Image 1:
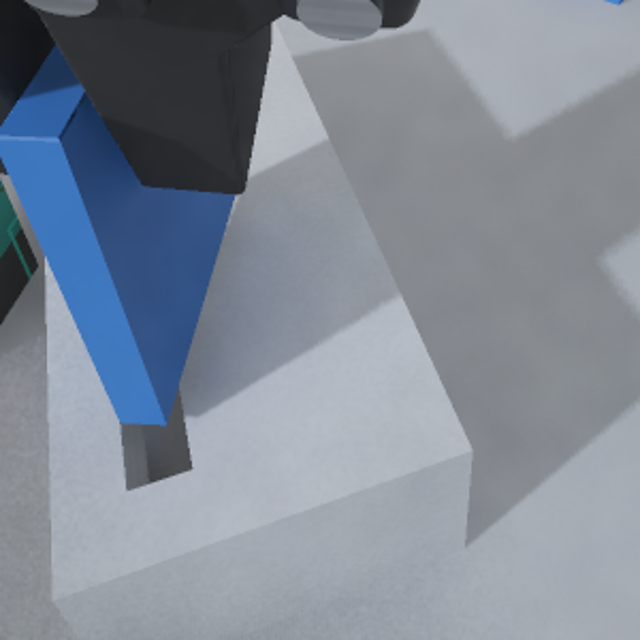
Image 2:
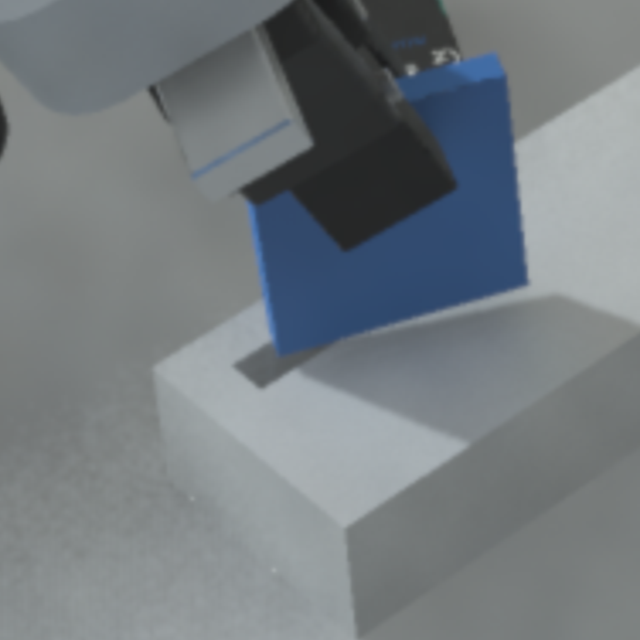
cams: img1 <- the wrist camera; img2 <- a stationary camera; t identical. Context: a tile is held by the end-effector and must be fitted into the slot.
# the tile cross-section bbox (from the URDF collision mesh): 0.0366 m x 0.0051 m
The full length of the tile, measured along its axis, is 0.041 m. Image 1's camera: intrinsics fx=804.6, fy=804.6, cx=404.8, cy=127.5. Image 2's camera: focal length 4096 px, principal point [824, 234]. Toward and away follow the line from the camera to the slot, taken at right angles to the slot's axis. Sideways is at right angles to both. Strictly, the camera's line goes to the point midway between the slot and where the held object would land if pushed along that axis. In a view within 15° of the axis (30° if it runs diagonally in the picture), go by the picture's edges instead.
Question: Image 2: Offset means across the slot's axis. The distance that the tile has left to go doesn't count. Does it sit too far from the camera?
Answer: No.
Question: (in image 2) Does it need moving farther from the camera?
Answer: Yes.
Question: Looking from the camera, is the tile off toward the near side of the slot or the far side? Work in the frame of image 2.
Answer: Near side
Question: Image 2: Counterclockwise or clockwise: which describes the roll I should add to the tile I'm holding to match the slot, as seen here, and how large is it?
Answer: Counterclockwise, 23°.
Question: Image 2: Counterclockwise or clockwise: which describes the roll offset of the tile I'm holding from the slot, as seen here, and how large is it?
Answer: Clockwise, 23°.
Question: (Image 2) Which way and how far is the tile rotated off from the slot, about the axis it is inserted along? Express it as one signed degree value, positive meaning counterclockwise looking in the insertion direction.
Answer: -23°
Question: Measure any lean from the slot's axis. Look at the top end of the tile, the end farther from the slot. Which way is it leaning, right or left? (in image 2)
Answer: Left
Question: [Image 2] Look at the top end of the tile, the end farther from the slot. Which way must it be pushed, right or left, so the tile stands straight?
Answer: Right
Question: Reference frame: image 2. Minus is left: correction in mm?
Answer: -6.7 mm
